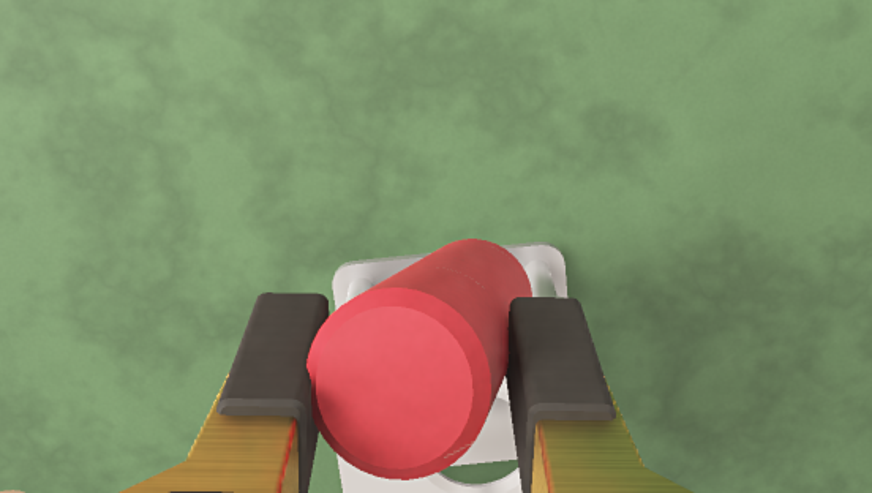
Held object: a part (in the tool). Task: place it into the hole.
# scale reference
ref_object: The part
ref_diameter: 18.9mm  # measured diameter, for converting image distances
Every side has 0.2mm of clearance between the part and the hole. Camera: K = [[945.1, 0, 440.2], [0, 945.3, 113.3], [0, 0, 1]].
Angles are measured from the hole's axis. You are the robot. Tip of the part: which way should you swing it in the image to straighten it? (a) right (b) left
b
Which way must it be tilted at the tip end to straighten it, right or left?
left
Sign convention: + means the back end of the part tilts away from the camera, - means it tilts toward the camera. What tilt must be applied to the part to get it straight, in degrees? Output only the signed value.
+20
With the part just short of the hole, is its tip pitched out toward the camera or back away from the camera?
Back away from the camera
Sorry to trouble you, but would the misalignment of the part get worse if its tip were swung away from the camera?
Yes
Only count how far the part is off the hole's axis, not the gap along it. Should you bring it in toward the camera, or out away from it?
Out away from it
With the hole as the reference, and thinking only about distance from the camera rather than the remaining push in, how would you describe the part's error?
Closer to the camera than the target
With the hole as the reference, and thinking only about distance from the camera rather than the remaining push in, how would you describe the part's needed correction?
Further from the camera
